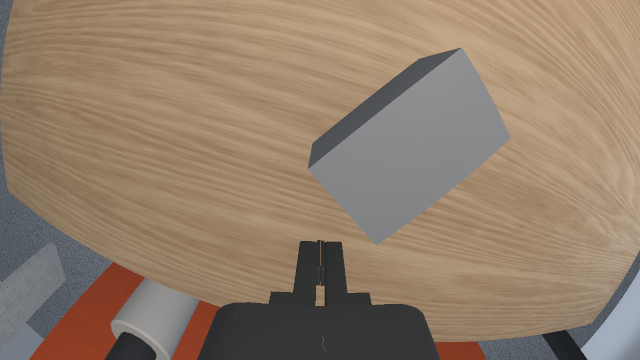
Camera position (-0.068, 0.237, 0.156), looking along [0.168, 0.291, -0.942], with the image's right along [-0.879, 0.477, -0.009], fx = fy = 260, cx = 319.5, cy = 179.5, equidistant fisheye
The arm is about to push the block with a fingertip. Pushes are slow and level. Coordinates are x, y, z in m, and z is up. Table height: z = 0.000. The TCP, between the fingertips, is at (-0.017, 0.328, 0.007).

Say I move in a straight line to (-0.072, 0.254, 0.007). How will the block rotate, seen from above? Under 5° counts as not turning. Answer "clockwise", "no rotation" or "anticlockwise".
clockwise

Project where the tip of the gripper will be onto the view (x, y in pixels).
(342, 113)

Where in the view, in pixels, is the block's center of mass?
(403, 139)

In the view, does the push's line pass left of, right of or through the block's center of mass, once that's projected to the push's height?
Left of it
